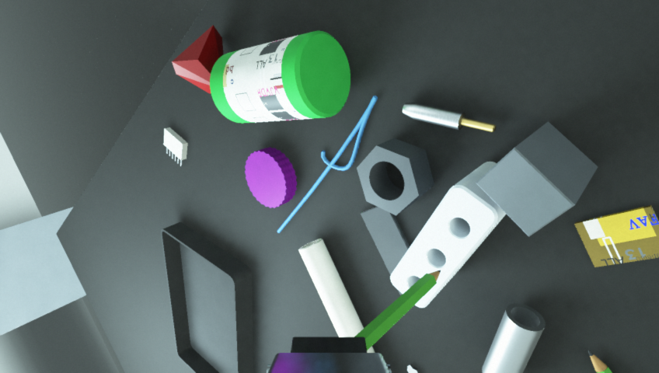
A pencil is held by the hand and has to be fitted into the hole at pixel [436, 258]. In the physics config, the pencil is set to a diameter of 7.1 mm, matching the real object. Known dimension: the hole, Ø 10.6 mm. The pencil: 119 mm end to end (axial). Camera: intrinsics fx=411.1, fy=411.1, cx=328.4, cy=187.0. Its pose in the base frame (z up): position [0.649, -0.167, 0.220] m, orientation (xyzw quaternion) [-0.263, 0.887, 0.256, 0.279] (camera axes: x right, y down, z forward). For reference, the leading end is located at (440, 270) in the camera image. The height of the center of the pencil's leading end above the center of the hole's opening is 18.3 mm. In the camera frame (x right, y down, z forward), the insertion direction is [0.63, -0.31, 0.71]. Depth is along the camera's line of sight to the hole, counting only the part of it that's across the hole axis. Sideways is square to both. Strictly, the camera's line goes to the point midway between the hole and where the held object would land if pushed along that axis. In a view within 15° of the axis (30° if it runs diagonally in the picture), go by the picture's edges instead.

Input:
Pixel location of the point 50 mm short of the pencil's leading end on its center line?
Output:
(381, 324)
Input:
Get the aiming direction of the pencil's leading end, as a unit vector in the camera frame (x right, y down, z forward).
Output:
[0.64, -0.27, 0.72]
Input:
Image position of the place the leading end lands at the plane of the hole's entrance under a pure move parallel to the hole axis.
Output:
(456, 253)
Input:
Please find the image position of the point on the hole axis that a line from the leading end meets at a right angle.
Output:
(419, 274)
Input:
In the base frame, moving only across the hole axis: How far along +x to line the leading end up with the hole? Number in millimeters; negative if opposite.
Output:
6.4
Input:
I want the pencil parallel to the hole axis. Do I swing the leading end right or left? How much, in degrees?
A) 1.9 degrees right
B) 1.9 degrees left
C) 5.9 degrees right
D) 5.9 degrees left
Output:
B
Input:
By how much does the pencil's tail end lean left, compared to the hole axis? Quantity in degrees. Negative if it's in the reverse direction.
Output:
1.9
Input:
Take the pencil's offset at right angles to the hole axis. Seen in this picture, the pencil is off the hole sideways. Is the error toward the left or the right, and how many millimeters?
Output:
Toward the right, 5.5 mm
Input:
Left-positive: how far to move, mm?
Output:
5.5 mm
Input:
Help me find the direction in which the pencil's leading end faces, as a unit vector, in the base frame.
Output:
[-0.03, 0.03, -1.00]
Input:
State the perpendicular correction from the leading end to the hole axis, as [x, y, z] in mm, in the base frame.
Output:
[6.4, 10.2, 0.0]
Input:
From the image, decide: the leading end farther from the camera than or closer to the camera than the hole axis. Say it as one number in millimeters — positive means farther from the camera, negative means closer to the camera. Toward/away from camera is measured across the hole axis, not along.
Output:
-10.8
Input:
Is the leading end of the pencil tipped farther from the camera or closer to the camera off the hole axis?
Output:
Farther
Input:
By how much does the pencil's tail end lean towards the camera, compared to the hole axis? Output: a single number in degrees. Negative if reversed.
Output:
1.6
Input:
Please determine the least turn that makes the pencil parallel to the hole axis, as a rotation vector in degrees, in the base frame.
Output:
[-2, -2, 0]
